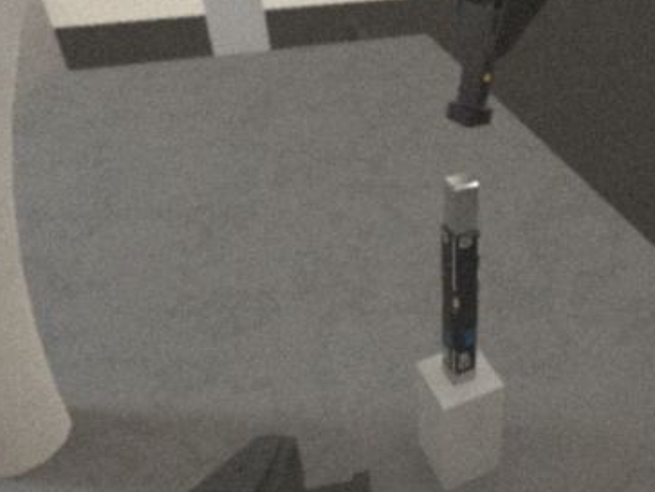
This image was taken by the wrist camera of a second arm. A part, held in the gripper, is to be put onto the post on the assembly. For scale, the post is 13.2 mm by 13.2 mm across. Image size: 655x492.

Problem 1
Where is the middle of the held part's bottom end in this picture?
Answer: (467, 121)
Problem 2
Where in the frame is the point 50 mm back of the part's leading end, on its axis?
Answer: (484, 33)
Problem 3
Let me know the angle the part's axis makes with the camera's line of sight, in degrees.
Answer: 72°
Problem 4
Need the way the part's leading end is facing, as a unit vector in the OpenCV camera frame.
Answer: [-0.16, 0.88, 0.44]
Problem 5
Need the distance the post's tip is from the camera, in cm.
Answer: 29.7 cm
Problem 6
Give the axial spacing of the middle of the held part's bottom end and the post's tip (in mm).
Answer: 4.6 mm
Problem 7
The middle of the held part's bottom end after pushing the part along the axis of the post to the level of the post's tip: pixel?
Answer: (467, 128)
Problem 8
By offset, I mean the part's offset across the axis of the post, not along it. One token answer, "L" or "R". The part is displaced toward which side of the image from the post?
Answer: R
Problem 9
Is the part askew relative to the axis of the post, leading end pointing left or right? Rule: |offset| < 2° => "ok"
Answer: left
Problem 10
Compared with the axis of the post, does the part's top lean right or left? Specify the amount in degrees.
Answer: right, 10°
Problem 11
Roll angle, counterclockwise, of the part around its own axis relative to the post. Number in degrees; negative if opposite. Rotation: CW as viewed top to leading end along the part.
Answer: 16
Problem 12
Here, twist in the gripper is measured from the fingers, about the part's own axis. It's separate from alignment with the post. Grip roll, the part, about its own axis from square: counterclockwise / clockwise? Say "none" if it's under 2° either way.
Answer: counterclockwise
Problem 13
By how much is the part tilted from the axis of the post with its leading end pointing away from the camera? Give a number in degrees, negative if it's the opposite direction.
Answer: -6
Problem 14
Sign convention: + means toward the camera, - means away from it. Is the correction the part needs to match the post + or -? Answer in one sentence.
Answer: The correction is +.
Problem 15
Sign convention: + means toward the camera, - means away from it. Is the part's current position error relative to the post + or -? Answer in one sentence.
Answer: The error is -.
